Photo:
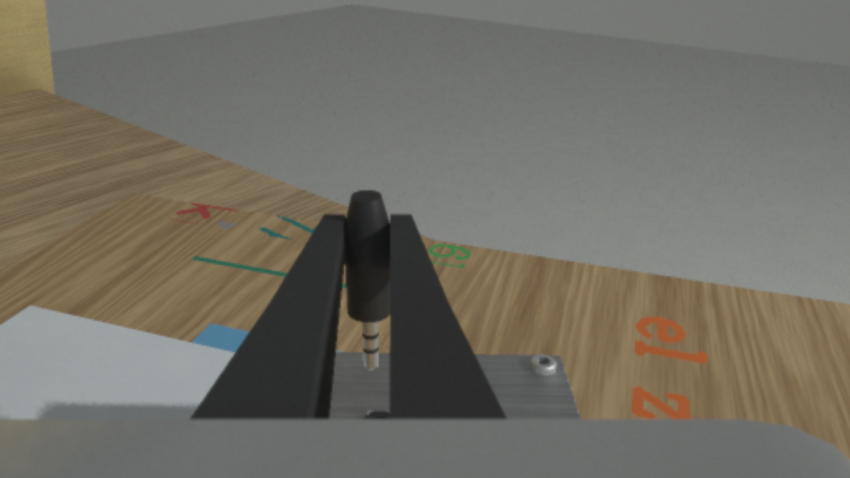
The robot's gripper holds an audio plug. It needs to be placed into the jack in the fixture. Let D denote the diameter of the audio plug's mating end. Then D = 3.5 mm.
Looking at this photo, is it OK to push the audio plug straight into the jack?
Not yet. Shift the audio plug 2 mm to the right and 1 mm nearer to the camera. Then guide it straight in.
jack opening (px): [379, 422]
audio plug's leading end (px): [371, 366]
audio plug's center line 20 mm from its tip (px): [368, 285]
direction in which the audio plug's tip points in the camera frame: [0.02, 0.98, 0.20]
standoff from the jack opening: 14 mm
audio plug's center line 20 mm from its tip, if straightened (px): [370, 285]
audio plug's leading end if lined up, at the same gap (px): [379, 369]
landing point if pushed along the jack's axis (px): [372, 419]
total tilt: 1 deg
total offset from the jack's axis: 2 mm
